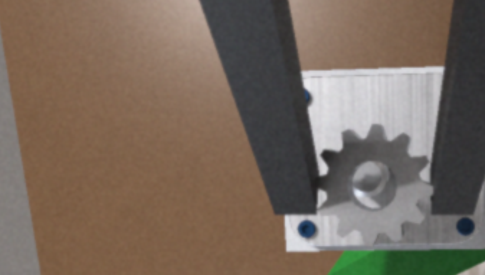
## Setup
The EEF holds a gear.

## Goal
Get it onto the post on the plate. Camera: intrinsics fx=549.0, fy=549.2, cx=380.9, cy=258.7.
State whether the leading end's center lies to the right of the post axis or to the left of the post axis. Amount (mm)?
3 mm right

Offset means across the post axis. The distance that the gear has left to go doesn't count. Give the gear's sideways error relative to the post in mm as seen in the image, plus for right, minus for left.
+3 mm

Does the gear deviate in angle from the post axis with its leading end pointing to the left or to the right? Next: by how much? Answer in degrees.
3° right

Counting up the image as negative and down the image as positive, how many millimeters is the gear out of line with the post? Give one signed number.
+1 mm

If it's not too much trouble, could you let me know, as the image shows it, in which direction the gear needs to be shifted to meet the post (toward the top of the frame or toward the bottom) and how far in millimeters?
Toward the top of the frame, 1 mm

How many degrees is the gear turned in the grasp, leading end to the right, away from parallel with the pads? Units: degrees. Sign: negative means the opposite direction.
+6
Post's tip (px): [365, 176]
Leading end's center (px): [375, 184]
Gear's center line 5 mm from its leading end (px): [373, 185]
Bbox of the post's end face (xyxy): [350, 160, 381, 192]
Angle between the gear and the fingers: 37°
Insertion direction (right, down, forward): [0.05, -0.19, 0.98]

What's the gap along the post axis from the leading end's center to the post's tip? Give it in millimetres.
Hard to tell from nearly end-on: about 9 to 25 mm. A side view would help.
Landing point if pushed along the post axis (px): [378, 181]
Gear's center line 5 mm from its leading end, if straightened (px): [374, 185]
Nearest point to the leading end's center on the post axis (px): [361, 178]
